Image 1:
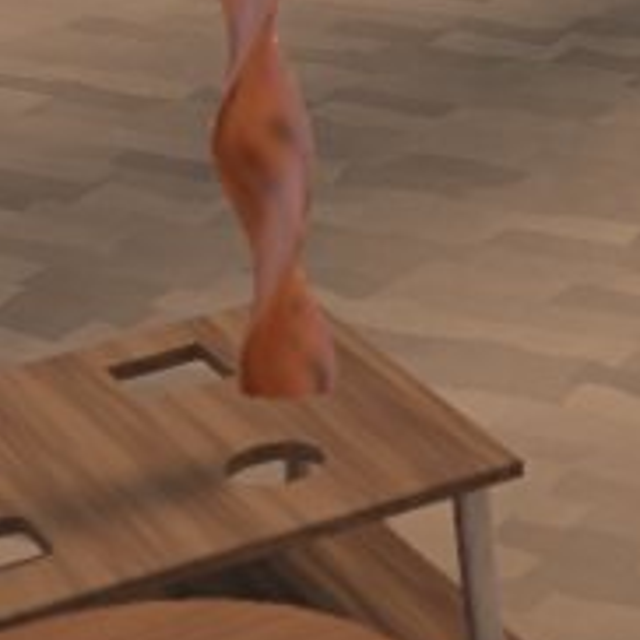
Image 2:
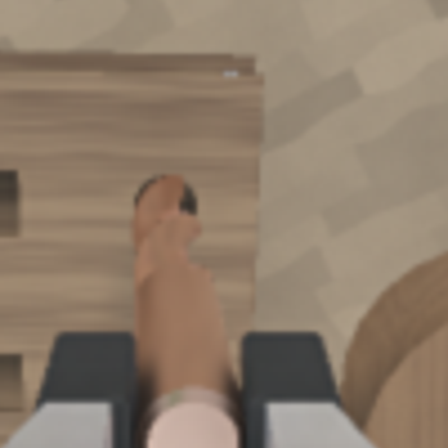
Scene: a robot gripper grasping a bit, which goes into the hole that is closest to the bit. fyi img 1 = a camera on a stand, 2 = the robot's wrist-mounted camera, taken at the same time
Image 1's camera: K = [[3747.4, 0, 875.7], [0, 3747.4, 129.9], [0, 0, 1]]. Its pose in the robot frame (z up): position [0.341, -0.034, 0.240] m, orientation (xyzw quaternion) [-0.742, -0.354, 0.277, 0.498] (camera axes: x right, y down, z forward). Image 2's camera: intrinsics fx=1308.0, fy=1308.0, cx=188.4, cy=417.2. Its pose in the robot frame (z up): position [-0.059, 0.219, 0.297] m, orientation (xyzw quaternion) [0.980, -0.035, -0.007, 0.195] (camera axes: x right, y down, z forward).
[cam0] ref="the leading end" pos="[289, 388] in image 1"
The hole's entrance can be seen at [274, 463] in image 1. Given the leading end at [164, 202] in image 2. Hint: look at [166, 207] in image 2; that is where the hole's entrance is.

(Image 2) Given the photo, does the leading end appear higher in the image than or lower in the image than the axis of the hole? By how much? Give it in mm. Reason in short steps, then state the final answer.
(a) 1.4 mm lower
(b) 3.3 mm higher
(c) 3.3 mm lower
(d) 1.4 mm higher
Leading end at [164, 202], hole at [166, 207]
Gap along the axis ≈ 9.7 mm
Pushed straight in, it lands at [164, 191]
Its miss has a component of 16.1 px up in the image
Scale that way ≈ 4.82 px/mm
Offset = 16.1 / 4.82 = 3.3 mm
So: b

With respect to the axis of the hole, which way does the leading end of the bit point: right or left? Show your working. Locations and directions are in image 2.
Leading end at [164, 202]
50 mm back along its center line: [172, 274]
If it were straight, that would be at [158, 273]
The difference has a component of 14.1 px right
At about 6.16 px/mm, that's 14.1 / 6.16 = 2.3 mm
Its tail end leans asin(2.3 / 50) = 3° that way, so its leading end points left
So: left
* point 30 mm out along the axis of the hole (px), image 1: [247, 251]
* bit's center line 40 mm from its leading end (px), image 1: [257, 104]
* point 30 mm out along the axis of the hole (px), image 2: [163, 245]
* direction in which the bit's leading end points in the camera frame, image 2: [-0.05, -0.39, 0.92]
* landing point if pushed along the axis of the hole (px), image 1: [297, 455]

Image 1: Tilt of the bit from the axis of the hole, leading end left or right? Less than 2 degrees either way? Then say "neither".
neither

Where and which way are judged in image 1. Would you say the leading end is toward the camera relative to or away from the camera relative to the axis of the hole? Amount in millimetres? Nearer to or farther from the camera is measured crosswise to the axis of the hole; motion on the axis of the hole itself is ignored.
away, 1.4 mm

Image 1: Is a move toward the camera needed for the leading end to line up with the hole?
yes
